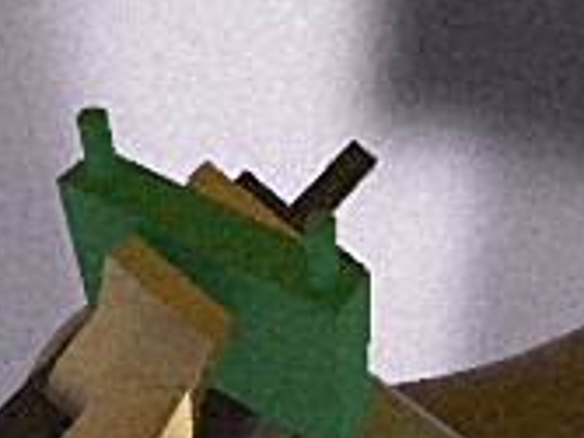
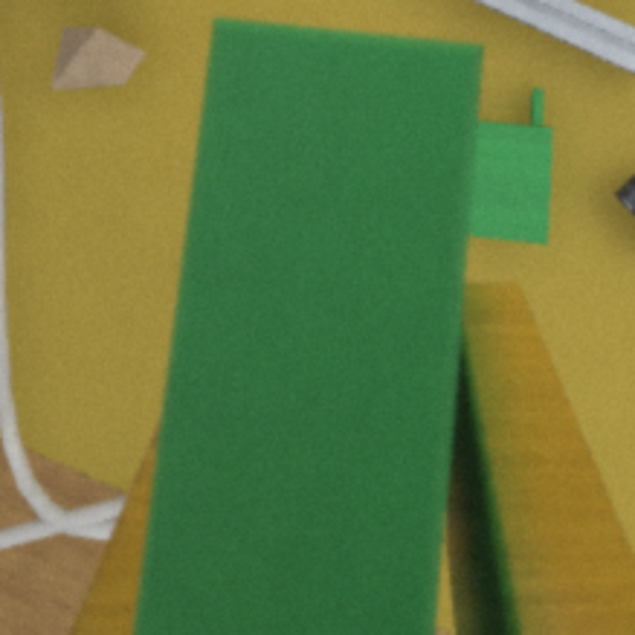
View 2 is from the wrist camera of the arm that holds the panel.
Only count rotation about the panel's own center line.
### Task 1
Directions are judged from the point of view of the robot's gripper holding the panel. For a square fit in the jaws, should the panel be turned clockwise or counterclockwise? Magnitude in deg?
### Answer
counterclockwise, 6 deg
